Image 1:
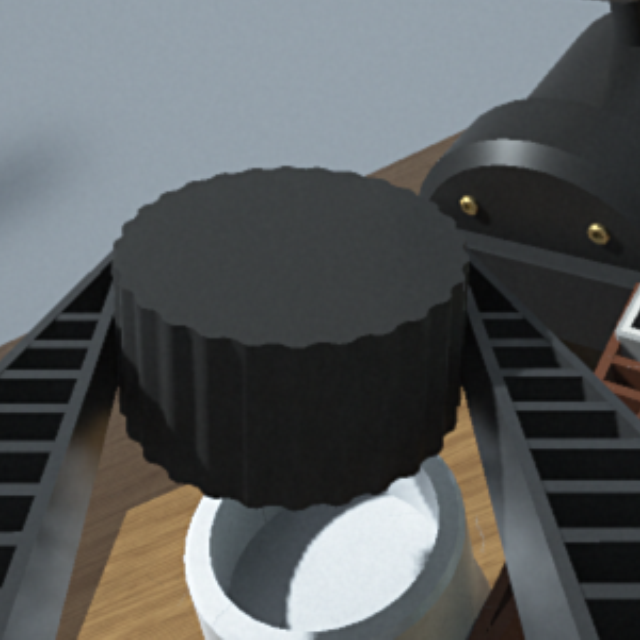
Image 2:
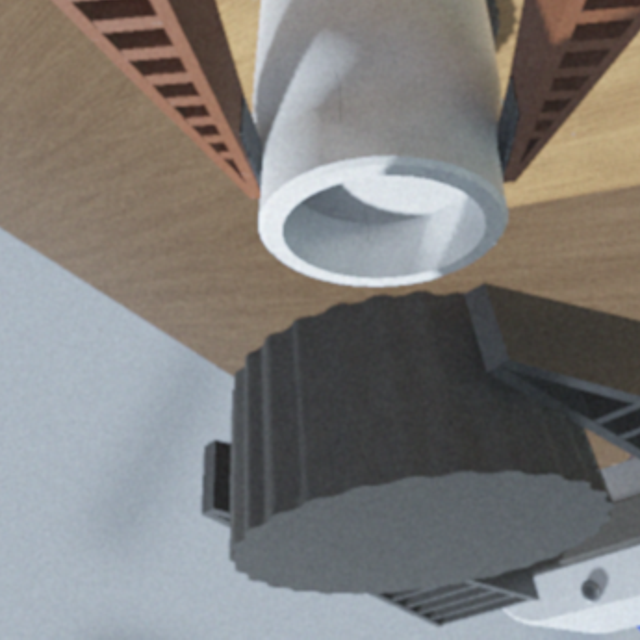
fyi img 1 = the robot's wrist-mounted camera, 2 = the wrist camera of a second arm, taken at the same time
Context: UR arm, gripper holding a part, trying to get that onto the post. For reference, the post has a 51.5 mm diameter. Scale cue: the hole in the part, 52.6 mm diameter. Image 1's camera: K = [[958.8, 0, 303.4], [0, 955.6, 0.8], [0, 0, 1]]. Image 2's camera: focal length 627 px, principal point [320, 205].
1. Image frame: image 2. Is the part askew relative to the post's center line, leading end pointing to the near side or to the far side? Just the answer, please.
Far side

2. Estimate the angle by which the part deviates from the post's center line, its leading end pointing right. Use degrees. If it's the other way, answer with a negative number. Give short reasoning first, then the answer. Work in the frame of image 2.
Leading end at [391, 384]
20 mm back along its center line: [412, 499]
If it were straight, that would be at [398, 506]
The difference has a component of 14.0 px right
At about 6.21 px/mm, that's 14.0 / 6.21 = 2.3 mm
Its back end leans asin(2.3 / 20) = 7° that way, so its leading end points left
Answer: -7
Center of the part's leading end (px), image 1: [290, 380]
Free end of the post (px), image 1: [322, 520]
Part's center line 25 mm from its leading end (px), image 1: [291, 249]
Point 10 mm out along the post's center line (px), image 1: [312, 478]
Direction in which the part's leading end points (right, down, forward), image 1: [-0.01, 0.97, 0.26]
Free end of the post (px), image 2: [382, 234]
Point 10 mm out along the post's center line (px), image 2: [384, 277]
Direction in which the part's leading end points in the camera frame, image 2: [-0.08, -0.72, 0.69]
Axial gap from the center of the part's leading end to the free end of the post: 31.7 mm
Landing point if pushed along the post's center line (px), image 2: [383, 233]
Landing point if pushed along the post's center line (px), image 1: [325, 519]

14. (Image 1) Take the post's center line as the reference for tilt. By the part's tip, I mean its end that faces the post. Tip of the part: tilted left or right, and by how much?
Left by 12°
